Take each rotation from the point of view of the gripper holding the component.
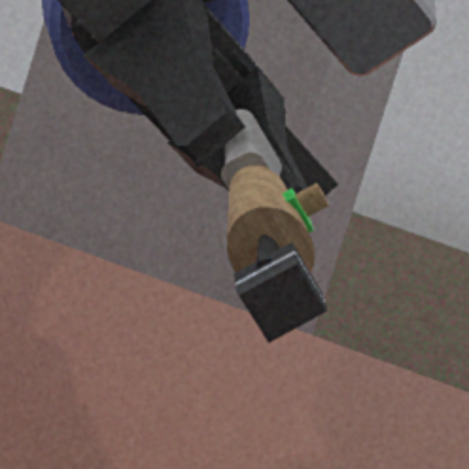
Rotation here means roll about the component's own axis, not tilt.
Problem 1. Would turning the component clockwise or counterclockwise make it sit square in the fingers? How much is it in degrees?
11.0 degrees clockwise
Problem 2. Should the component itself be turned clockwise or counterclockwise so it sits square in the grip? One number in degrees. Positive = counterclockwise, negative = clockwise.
-11.0
